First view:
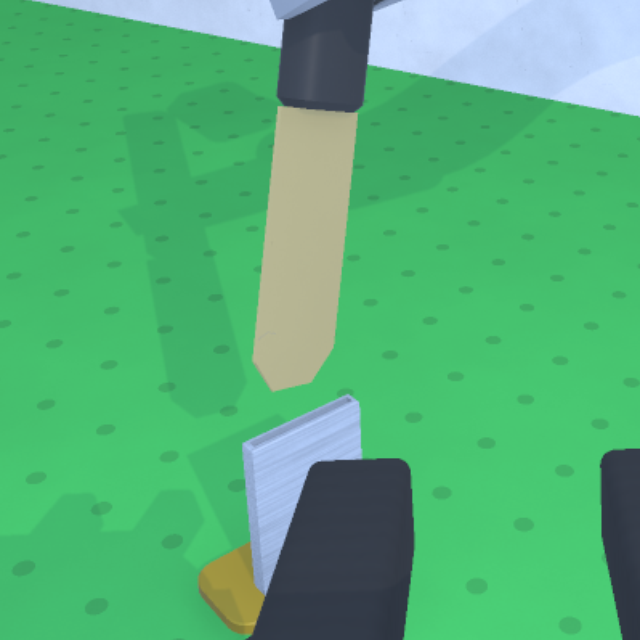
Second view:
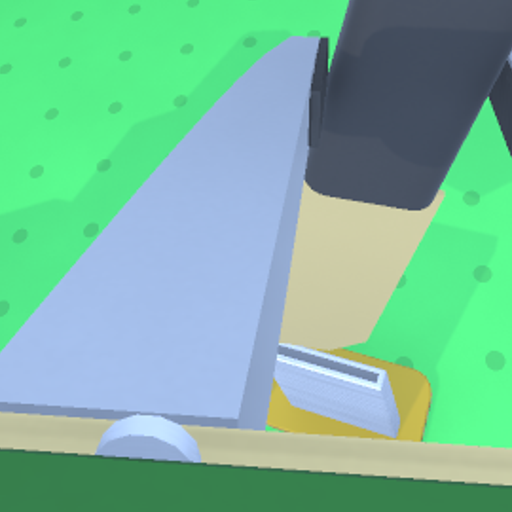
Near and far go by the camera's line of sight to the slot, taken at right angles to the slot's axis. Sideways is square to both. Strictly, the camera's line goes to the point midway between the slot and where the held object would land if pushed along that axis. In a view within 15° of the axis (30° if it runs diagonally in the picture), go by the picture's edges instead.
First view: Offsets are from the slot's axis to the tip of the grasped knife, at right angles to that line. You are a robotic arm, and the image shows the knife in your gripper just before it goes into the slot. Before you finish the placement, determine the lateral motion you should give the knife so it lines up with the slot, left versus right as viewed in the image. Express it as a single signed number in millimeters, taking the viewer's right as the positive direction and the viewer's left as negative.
+2.1 mm
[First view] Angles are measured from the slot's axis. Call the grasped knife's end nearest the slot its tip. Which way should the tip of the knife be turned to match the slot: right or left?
Right
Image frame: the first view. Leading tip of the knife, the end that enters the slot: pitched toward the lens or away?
Toward the lens
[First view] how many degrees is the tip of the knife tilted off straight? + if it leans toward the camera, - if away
+18°
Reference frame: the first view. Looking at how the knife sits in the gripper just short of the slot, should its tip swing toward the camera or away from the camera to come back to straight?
Its tip should swing 18° away from the camera.
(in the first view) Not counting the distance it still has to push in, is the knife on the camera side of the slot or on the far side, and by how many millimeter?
On the camera side, 2.1 mm.
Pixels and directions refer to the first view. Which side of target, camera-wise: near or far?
Near.
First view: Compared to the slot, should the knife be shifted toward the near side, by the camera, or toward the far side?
Toward the far side, 2.1 mm.
